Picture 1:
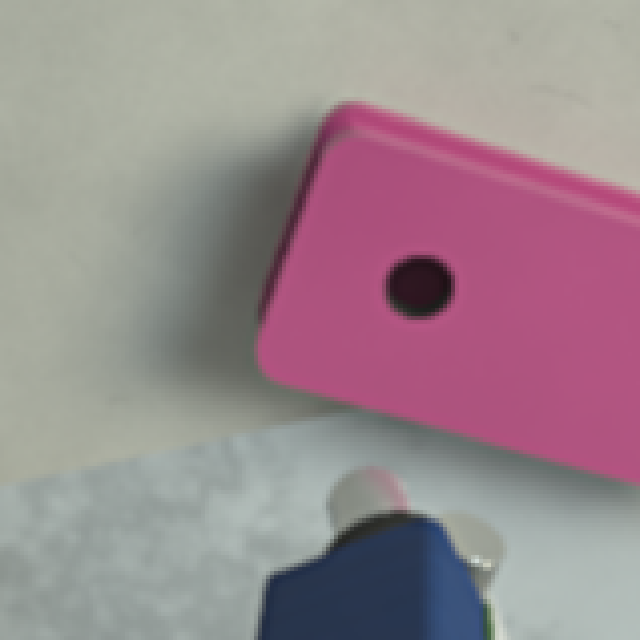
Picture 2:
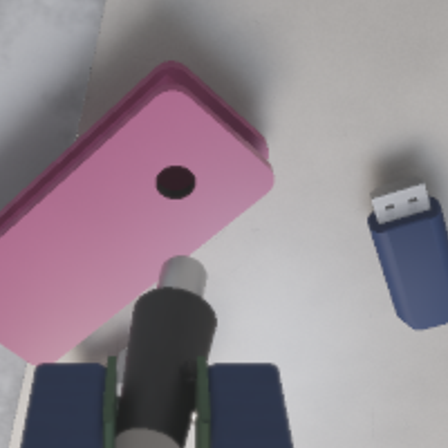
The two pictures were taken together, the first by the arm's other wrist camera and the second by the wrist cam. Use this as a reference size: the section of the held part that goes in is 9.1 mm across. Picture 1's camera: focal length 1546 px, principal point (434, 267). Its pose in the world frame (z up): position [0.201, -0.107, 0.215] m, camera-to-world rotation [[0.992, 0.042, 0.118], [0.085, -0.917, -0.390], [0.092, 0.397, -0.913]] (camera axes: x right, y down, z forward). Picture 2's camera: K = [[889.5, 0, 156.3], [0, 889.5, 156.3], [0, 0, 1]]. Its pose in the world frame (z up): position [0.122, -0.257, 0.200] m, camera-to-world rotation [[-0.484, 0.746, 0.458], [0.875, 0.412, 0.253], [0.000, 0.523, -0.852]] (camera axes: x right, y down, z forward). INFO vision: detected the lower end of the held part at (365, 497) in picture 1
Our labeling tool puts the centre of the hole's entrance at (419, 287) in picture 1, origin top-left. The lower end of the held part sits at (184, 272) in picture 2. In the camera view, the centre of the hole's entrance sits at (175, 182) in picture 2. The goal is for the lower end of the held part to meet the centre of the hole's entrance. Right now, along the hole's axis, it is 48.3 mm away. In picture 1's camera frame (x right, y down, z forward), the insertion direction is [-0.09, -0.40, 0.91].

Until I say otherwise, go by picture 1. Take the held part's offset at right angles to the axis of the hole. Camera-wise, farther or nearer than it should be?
Farther
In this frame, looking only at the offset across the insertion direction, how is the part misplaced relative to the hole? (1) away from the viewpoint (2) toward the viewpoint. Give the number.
1
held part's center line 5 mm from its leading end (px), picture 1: (374, 525)
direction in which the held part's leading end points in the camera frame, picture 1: [-0.23, -0.49, 0.84]
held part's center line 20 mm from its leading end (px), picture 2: (168, 349)
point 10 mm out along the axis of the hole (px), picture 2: (176, 205)
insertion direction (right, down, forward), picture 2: [0.00, -0.52, 0.85]
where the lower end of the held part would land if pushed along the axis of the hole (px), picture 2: (178, 145)
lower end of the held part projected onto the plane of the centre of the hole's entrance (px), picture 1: (348, 315)
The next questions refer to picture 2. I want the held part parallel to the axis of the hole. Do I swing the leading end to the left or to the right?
left
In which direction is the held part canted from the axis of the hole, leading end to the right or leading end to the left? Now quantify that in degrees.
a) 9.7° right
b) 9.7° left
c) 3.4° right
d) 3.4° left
a
